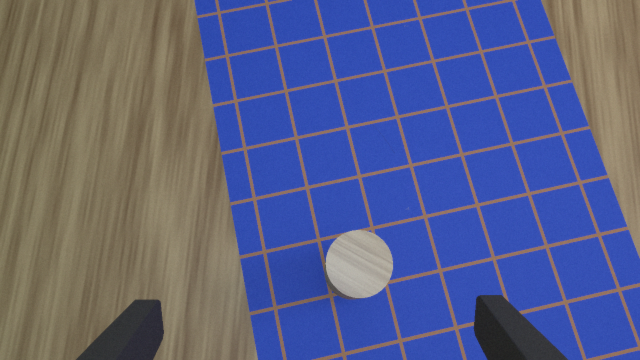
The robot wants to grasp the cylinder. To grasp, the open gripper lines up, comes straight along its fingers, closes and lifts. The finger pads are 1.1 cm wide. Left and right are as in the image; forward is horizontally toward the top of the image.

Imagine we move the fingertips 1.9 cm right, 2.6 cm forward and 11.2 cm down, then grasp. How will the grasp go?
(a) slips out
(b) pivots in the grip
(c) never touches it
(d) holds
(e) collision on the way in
d

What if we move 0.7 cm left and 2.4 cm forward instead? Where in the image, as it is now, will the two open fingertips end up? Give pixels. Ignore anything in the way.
[142, 215] and [439, 212]

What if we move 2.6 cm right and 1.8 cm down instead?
[277, 315] and [548, 312]

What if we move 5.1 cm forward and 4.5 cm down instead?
[214, 164] and [423, 161]
